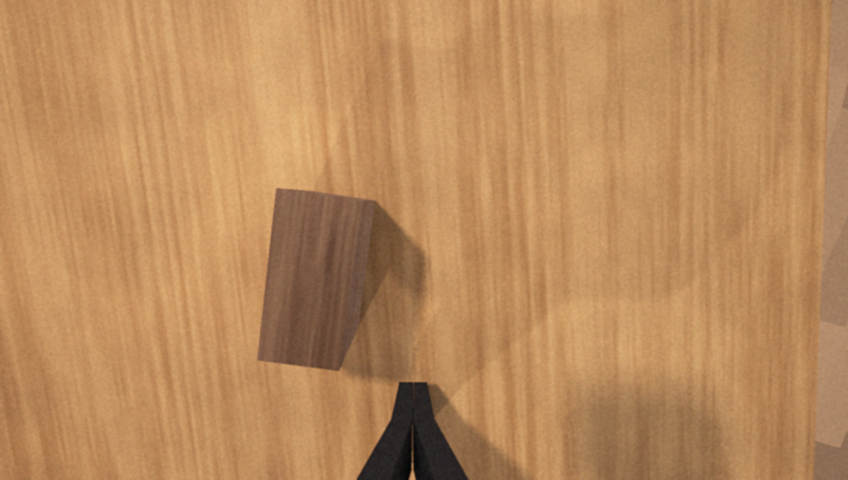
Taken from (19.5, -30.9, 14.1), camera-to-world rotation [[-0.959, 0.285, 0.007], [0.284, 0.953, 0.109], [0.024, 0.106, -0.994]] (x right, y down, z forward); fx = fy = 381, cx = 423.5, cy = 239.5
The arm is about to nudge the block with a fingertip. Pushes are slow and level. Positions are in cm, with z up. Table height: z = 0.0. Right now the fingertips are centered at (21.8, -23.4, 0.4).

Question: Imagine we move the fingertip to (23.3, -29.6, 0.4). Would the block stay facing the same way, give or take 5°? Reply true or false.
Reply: false
